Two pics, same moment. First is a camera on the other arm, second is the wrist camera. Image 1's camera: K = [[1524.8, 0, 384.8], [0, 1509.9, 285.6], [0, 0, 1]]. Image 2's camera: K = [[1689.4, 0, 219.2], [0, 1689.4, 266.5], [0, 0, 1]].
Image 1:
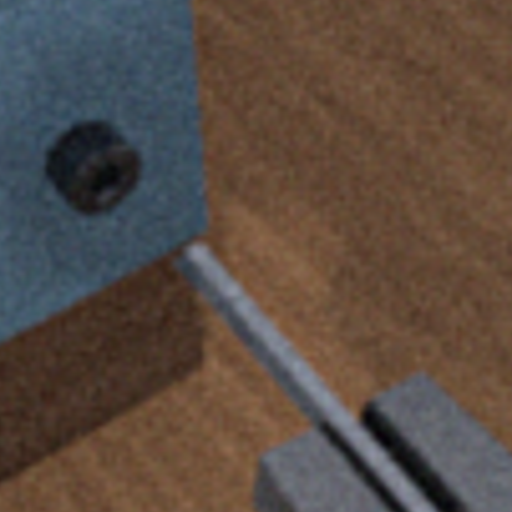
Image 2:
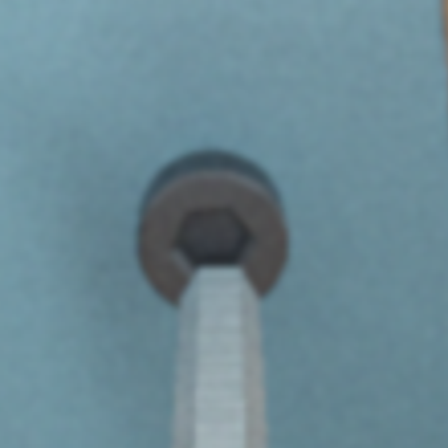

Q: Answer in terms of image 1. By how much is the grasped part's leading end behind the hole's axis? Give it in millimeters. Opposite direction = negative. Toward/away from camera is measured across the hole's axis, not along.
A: -3

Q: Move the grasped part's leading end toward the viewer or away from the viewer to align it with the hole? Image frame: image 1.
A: away

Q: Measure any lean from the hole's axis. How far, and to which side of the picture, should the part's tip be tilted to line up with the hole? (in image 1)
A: 1.7° to the left
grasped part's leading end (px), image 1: [190, 255]
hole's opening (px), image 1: [107, 182]
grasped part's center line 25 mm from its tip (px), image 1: [284, 364]
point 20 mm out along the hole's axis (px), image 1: [176, 258]
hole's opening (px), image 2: [213, 246]
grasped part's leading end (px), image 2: [219, 297]
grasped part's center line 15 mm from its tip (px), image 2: [219, 377]
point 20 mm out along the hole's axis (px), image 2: [217, 324]
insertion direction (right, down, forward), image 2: [-0.02, -0.32, 0.95]
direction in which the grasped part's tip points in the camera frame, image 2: [0.00, -0.34, 0.94]
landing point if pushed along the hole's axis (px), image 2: [214, 209]
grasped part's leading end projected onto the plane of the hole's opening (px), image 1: [107, 166]
